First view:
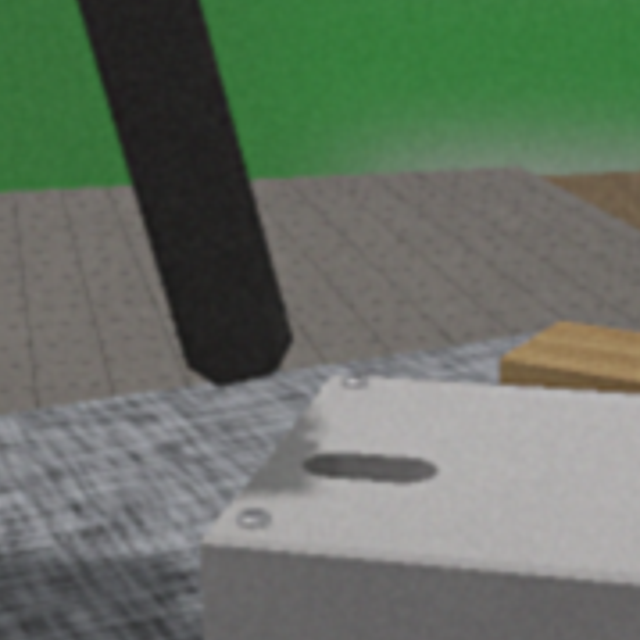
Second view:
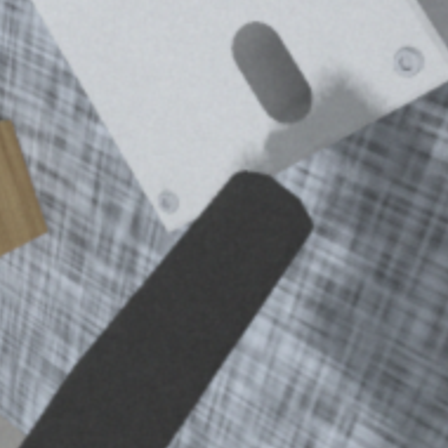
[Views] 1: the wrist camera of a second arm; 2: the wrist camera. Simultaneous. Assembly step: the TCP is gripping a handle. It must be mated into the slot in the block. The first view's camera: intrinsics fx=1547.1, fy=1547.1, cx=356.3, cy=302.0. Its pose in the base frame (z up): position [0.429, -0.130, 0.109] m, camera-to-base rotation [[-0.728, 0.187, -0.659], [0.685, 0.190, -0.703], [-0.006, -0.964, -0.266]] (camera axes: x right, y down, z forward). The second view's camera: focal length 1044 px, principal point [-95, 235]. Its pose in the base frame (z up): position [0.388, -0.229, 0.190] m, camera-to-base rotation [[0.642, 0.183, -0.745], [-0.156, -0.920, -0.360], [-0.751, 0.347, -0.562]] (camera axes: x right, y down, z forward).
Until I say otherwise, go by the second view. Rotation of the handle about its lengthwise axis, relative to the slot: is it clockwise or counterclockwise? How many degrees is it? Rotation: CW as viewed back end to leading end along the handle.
16 degrees counterclockwise
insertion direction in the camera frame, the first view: [0.01, 0.96, 0.27]
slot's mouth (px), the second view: [271, 73]

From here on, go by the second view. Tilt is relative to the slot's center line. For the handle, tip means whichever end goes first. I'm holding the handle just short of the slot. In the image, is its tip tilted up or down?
Up
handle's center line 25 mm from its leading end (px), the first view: [200, 214]

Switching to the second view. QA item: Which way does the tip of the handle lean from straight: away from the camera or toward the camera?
The tip leans 6° away from the camera.
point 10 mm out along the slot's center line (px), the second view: [238, 88]
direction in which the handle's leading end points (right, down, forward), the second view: [0.58, -0.49, 0.65]
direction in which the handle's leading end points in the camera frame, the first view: [0.24, 0.92, 0.30]
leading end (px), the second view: [278, 194]
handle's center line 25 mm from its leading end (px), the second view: [222, 269]
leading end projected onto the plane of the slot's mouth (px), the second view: [312, 174]

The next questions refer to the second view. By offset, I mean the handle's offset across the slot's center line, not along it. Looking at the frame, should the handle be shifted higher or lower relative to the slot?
Higher

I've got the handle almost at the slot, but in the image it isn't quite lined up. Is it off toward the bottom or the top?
bottom
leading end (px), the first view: [247, 377]
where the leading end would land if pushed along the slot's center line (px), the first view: [248, 448]
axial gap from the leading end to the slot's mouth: 1.10 cm
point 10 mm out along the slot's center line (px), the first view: [369, 400]
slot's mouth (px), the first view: [370, 467]

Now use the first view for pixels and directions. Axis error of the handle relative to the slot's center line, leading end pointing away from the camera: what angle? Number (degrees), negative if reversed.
2

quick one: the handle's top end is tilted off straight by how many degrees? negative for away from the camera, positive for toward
+2°
